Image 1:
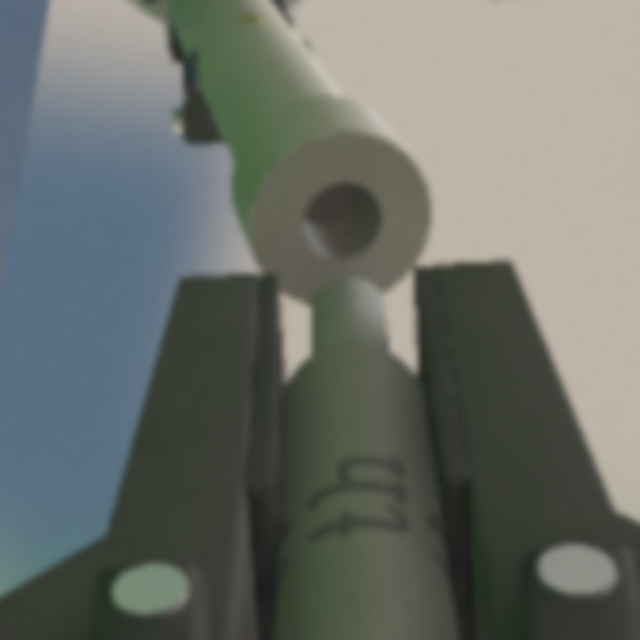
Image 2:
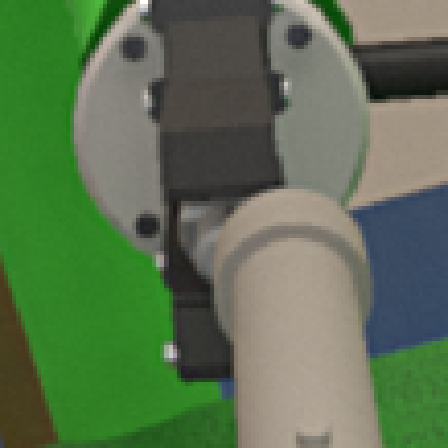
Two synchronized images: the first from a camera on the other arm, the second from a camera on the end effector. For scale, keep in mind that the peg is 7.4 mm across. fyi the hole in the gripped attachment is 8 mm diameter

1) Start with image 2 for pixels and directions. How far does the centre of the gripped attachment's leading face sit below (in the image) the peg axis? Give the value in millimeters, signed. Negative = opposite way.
-1
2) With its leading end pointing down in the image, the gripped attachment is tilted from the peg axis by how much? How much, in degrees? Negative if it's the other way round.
-12
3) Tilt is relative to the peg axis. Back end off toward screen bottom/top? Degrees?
Toward screen bottom, 12°
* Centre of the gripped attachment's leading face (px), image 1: [342, 221]
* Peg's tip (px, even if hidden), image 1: [347, 306]
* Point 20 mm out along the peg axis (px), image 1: [342, 220]
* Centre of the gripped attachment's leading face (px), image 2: [289, 257]
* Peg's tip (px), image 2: [224, 258]
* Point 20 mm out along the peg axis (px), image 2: [225, 298]
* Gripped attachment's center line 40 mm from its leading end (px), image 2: [308, 424]
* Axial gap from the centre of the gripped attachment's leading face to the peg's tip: 2 mm
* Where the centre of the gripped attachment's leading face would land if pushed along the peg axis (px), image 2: [288, 253]
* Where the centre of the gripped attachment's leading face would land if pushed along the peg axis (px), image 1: [343, 230]
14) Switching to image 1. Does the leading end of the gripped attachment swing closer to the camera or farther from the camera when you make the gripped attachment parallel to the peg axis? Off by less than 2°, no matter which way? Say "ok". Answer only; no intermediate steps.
ok
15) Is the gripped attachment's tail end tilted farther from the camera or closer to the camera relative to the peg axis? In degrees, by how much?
0°
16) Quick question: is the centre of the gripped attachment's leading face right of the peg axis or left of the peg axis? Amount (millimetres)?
0 mm
